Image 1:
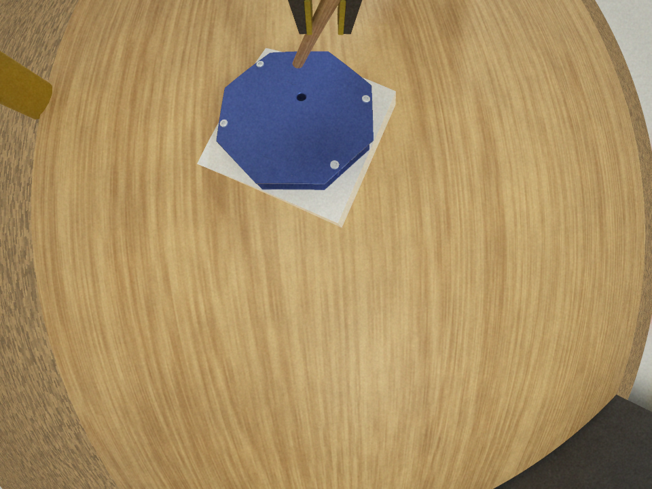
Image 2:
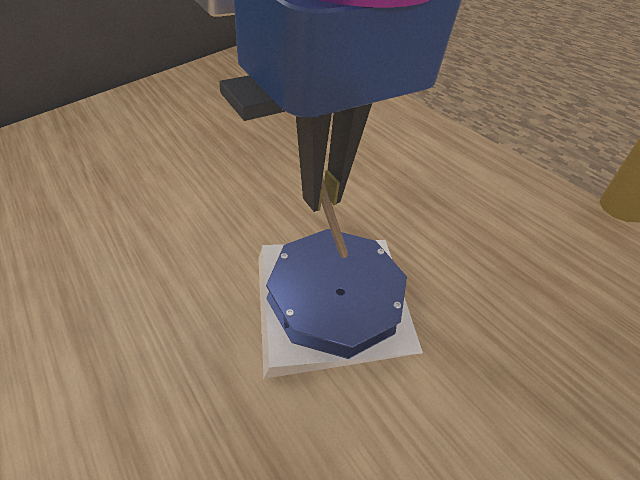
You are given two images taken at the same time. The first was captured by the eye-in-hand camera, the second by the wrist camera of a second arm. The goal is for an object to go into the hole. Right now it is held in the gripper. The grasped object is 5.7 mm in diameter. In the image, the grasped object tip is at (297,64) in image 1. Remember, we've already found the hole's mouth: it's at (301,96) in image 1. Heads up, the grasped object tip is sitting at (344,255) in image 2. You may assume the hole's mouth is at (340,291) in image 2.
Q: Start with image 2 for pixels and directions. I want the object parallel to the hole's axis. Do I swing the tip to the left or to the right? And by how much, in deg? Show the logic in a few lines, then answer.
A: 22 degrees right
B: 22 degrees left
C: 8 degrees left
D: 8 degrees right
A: Tip at (344,255)
50 mm back along its center line: (324,196)
If it were straight, that would be at (356,199)
The difference has a component of 32.2 px to the left
At about 1.74 px/mm, that's 32.2 / 1.74 = 18.5 mm
Its tail end leans asin(18.5 / 50) = 22° that way, so its tip points to the right
Answer: B

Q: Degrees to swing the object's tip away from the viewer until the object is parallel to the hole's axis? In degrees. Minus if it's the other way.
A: 1

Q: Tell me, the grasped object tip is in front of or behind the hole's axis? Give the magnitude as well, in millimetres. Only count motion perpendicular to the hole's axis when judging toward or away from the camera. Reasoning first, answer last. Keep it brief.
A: Image 2: tip at (344,255), hole at (340,291)
Image 1: tip at (297,64), hole at (301,96)
Let g be the gap along the axis, d the offset away from image 2's camera, and s the offset to the right in image 2
s ≈ -2.9 mm
In image 2 it looks 23.7 mm out along the axis: 0.58 g + 0.81 d + 0.01 s = 23.7
In image 1 it looks 18.2 mm out along the axis: 0.53 g - 0.52 d + 0.68 s = 18.2
Solving: g = 39.2 mm, d = 1.2 mm
Answer: Behind, 1.2 mm
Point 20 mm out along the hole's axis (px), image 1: (298,79)
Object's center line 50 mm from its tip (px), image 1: (321,17)
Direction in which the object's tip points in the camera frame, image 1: [-0.25, -0.27, 0.93]
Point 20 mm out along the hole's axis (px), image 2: (344,275)
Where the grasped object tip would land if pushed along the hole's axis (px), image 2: (337,289)
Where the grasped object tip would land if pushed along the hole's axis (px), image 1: (303,100)

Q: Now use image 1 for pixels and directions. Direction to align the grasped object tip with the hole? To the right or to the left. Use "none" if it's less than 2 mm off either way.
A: none

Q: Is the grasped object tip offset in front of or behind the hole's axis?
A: In front

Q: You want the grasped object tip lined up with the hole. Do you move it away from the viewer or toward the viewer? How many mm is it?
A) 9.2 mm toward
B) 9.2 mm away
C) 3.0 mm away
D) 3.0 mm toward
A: C
